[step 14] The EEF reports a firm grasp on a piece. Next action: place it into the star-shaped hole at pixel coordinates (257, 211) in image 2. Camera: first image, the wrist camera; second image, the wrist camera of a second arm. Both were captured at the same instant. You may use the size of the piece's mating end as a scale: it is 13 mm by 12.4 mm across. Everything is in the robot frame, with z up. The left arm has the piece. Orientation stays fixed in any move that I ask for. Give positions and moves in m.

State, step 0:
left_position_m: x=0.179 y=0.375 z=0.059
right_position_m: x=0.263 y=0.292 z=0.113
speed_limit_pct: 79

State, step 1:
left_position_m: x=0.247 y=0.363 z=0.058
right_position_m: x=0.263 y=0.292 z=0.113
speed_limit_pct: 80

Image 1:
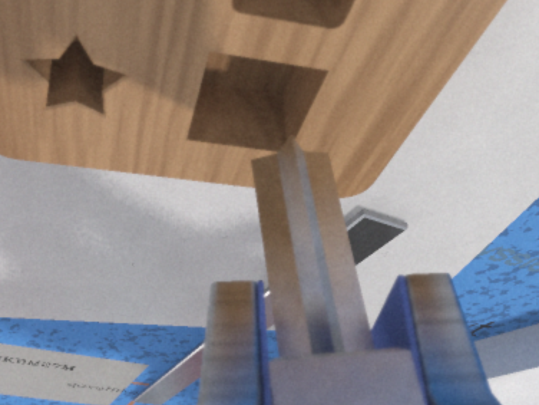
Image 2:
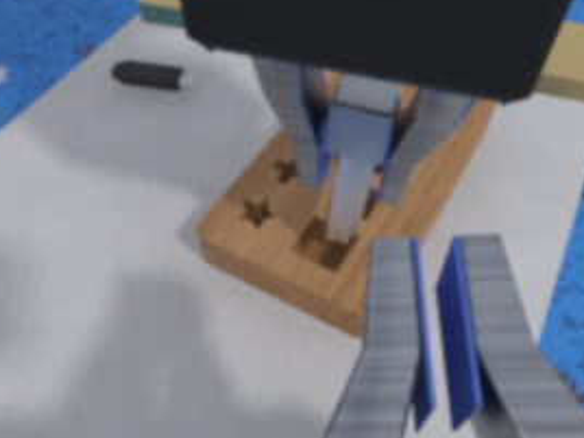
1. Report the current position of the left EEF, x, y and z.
x=0.247 y=0.363 z=0.058
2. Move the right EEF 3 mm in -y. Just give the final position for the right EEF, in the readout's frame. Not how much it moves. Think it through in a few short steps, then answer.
Now at x=0.263 y=0.292 z=0.113
Move by x=0.000 y=-0.003 z=0.000
x: 0.263 + 0.000 = 0.263
y: 0.292 - 0.003 = 0.289
z: 0.113 + 0.000 = 0.113
Answer: x=0.263 y=0.289 z=0.113
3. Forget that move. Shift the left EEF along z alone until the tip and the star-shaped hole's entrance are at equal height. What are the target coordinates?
x=0.247 y=0.363 z=0.047
